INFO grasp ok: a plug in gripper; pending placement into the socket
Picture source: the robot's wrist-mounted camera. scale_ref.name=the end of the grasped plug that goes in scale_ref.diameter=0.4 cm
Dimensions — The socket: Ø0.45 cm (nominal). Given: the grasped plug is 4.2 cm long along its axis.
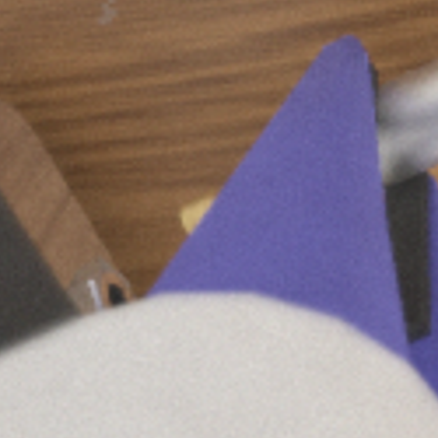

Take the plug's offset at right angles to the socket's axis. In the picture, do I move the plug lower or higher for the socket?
Move it lower in the picture.
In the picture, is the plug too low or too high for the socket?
It's too high in the picture.
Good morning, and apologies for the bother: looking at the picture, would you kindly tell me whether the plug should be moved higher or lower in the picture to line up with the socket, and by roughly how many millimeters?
Lower, by 4.7 mm
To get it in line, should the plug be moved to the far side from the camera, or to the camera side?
To the far side from the camera, 3.1 mm.
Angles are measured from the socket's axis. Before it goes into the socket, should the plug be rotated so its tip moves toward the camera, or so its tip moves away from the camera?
It should be rotated so its tip moves toward the camera.
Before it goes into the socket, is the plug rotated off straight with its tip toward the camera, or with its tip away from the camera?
It's rotated with its tip away from the camera.
